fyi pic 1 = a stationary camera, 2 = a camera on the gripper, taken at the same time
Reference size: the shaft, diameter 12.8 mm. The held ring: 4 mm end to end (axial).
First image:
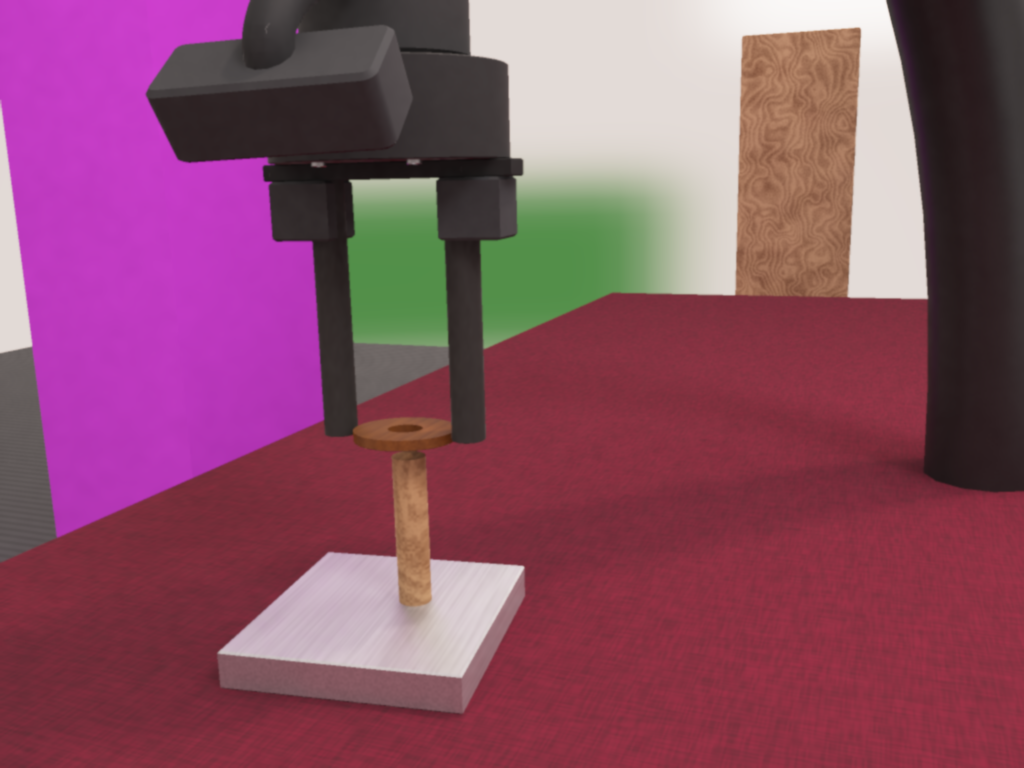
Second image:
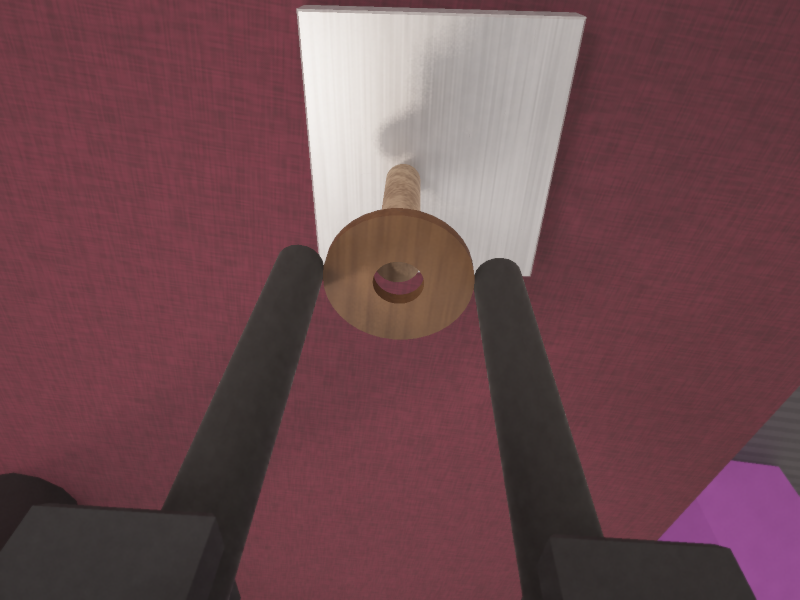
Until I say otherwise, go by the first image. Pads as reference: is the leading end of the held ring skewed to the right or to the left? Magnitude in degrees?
0°

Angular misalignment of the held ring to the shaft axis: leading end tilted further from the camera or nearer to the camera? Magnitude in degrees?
1° nearer
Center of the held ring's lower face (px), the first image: (405,439)
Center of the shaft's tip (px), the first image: (408,455)
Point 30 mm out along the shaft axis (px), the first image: (404,377)
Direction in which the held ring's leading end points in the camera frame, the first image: [0.01, 0.98, 0.19]
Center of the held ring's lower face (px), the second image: (398,274)
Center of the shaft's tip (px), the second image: (397,262)
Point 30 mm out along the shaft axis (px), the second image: (392,333)
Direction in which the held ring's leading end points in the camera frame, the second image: [0.04, -0.61, 0.79]
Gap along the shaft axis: 6.6 mm
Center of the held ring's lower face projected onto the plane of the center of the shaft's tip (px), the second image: (399,261)
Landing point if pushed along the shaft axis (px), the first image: (406,455)
